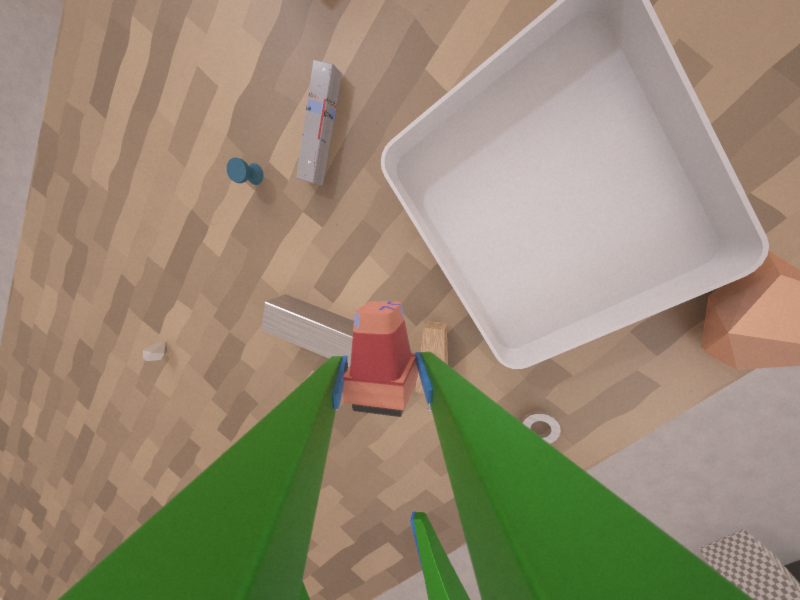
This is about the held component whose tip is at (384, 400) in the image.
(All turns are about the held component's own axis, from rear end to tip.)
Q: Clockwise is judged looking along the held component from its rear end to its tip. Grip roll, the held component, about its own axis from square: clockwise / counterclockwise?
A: Clockwise

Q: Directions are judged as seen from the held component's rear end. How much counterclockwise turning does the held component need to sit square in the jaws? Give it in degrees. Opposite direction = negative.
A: 19.3
